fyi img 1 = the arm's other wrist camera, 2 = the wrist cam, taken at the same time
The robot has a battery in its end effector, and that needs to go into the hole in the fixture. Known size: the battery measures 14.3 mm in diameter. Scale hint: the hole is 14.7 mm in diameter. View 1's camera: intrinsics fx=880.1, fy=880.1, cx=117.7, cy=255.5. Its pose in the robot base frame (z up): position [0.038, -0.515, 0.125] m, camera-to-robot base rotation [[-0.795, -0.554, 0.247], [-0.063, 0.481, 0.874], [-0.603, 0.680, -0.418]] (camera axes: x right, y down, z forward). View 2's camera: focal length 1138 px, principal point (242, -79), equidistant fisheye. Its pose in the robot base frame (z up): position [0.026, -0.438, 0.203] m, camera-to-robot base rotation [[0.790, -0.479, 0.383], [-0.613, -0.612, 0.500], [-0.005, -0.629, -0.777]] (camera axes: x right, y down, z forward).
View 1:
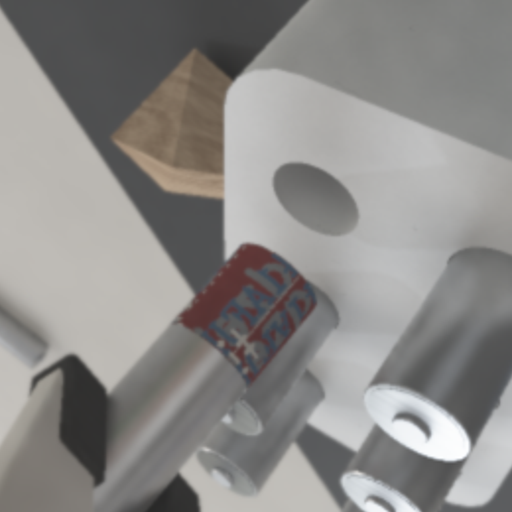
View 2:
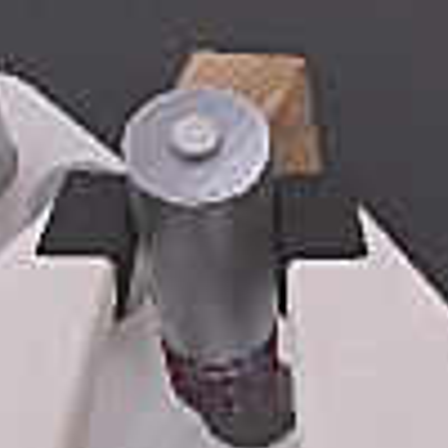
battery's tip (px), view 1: (278, 275)
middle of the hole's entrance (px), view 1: (314, 200)
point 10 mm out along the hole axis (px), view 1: (279, 244)
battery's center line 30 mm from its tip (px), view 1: (145, 429)
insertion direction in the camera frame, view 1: [0.60, -0.68, 0.42]
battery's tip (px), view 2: (223, 369)
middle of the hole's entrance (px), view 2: (250, 400)
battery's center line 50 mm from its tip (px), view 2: (196, 141)
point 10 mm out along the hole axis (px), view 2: (250, 381)
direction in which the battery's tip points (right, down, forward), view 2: [0.04, 0.74, 0.67]
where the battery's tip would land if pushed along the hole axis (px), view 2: (225, 394)
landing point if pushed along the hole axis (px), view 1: (322, 217)
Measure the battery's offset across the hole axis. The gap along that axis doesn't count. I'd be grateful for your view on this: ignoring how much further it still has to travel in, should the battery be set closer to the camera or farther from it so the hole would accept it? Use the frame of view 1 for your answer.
closer
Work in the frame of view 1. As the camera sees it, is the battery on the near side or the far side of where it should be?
the far side
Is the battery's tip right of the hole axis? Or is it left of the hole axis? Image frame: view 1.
right
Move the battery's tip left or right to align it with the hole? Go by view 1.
left
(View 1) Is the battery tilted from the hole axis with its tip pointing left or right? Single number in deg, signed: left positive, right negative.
-3
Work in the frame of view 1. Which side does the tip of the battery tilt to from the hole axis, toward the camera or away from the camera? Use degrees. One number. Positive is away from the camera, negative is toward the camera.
-9
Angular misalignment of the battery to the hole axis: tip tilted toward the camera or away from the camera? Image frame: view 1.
toward
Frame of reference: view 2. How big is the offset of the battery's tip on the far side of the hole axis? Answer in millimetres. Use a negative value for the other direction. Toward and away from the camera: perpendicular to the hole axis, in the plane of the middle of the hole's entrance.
1
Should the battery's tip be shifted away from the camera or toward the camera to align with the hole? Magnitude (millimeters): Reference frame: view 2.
toward, 1 mm
